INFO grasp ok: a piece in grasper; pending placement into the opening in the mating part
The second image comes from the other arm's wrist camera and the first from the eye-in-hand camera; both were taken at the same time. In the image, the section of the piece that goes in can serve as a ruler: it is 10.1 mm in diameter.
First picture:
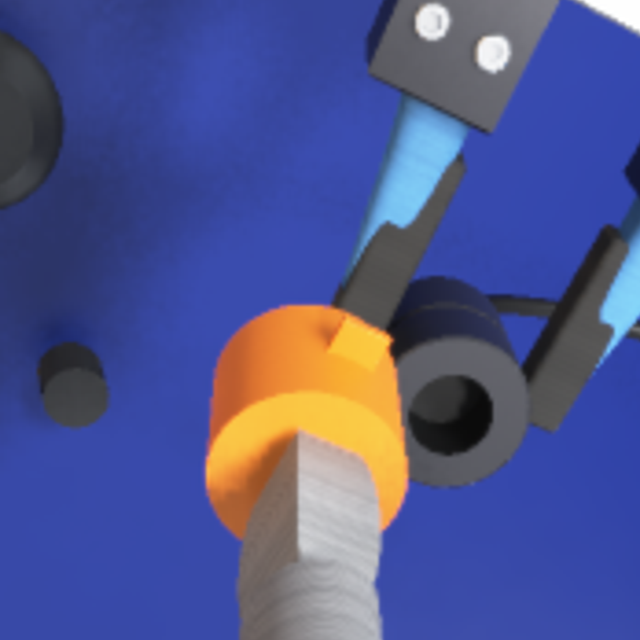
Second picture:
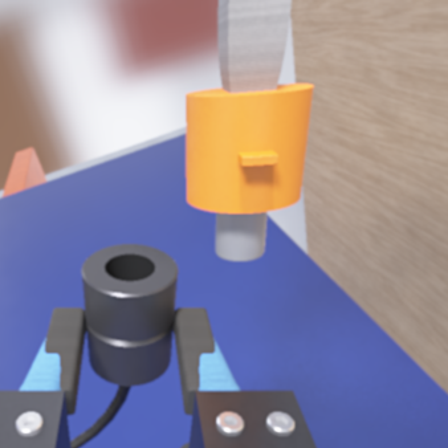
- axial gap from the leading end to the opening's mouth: 6 mm
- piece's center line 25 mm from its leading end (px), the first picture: [306, 450]
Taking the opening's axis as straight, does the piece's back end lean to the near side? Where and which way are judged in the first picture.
no
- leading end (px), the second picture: [239, 252]
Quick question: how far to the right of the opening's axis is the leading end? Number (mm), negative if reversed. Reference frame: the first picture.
-18
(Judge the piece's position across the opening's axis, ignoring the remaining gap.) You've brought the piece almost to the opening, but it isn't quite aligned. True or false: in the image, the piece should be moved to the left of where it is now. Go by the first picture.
False
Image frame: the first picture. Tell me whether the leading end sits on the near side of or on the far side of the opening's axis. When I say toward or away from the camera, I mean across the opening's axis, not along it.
near side
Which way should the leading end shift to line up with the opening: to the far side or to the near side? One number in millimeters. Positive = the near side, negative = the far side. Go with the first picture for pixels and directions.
-16
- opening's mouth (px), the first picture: [450, 415]
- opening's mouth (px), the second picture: [129, 267]
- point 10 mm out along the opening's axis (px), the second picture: [129, 226]
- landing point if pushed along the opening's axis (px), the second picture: [235, 274]
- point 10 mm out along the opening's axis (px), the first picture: [458, 445]
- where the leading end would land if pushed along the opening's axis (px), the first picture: [304, 326]
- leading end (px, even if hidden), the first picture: [304, 340]
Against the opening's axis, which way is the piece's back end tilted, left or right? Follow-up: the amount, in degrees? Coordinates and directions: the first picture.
1 degree left
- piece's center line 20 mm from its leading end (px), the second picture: [244, 153]
